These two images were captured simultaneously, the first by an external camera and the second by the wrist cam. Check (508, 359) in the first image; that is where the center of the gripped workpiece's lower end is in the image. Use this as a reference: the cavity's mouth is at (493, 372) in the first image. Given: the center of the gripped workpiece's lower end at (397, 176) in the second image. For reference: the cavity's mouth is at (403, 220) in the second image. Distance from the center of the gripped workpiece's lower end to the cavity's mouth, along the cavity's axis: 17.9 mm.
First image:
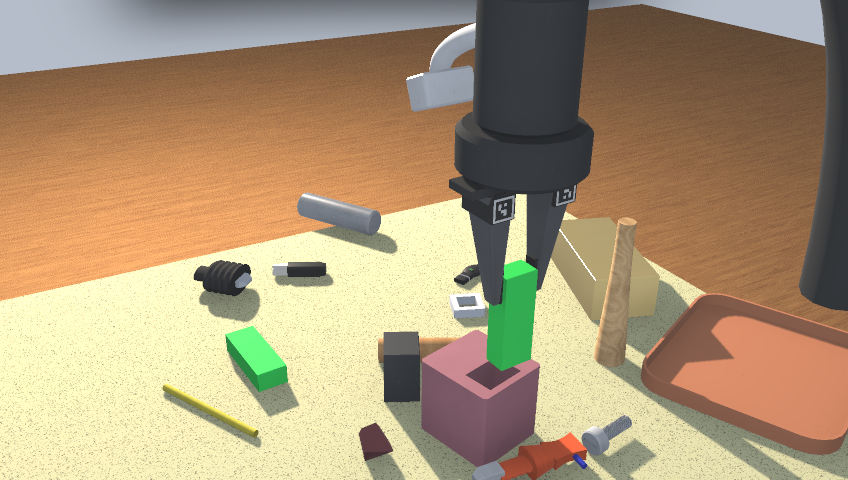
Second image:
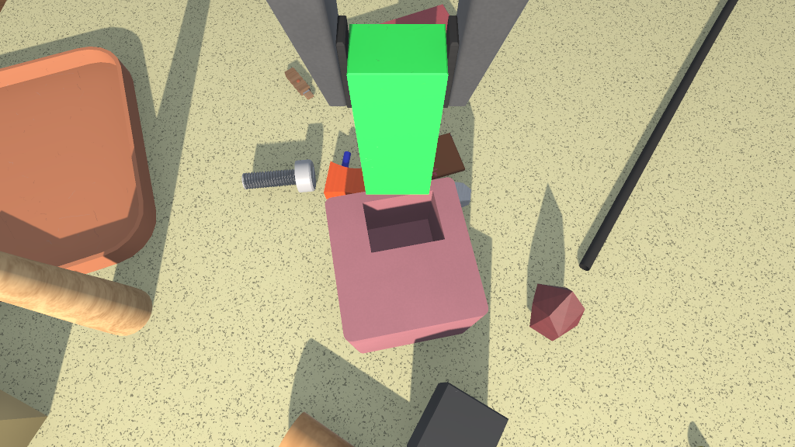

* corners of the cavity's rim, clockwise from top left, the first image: (465, 374), (495, 356), (521, 370), (490, 390)
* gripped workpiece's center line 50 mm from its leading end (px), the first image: (512, 296)
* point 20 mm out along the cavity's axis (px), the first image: (494, 349)
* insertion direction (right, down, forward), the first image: [-0.01, 0.89, 0.45]
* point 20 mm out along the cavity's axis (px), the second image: (403, 202)
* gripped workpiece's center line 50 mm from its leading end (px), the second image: (397, 98)
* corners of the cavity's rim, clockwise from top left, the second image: (362, 202), (432, 190), (444, 239), (371, 252)
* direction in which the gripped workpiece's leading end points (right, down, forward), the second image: [0.00, 0.36, 0.93]
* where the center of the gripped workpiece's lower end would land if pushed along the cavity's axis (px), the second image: (397, 194)
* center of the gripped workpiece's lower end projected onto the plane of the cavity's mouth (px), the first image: (507, 380)
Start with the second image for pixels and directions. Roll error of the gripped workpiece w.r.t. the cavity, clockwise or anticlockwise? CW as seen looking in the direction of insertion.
clockwise
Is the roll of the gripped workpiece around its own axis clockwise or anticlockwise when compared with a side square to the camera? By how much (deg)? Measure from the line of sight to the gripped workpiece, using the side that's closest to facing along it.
0 degrees
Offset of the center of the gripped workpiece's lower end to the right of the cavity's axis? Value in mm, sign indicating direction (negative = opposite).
-2.6
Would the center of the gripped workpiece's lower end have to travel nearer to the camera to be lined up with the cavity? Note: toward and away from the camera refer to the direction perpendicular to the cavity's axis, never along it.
yes
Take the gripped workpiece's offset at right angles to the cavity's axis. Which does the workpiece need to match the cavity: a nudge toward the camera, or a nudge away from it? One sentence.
It needs a nudge toward the camera.
